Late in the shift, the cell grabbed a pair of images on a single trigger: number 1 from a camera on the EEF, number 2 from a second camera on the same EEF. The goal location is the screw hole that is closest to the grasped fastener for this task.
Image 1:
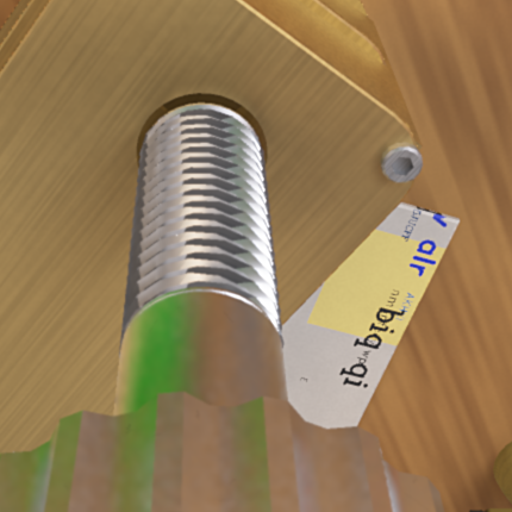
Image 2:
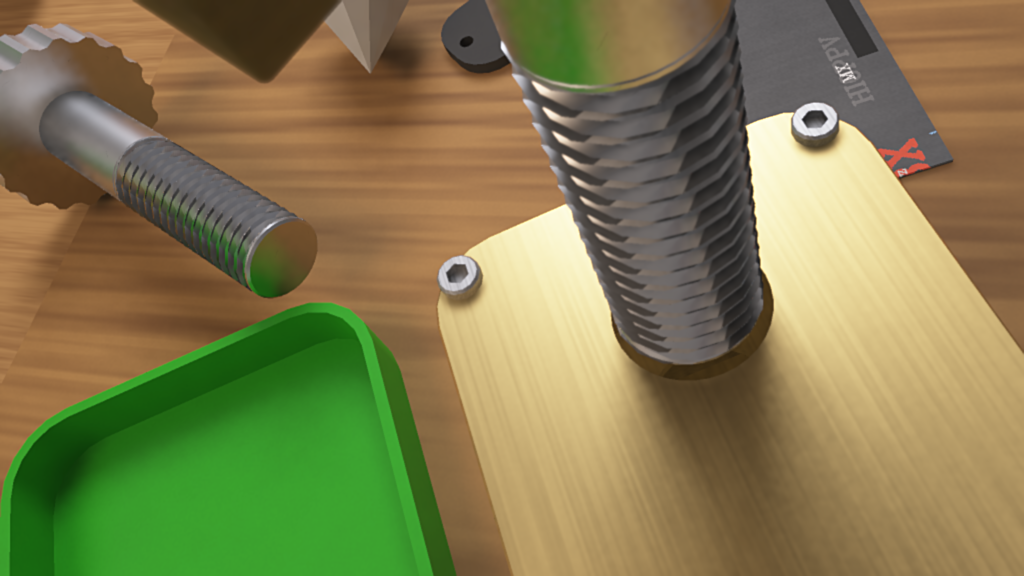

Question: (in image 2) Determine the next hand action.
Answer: It's lined up and straight, so guide it straight in.
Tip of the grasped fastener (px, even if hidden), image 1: (202, 156)
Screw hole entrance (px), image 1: (201, 154)
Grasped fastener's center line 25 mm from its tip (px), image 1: (202, 236)
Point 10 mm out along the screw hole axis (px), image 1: (201, 182)
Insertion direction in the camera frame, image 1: [0.00, -0.53, 0.85]
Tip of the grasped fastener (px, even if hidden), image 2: (686, 299)
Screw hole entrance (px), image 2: (690, 306)
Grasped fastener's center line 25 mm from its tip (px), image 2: (659, 190)
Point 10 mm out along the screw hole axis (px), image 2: (680, 268)
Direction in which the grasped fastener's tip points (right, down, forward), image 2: [0.28, 0.48, 0.83]
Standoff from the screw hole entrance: 2 mm
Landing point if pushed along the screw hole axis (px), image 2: (688, 304)
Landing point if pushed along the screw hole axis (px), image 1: (202, 152)

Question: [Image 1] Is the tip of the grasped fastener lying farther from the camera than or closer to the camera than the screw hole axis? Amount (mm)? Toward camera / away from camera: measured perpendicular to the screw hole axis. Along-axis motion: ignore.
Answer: 0 mm
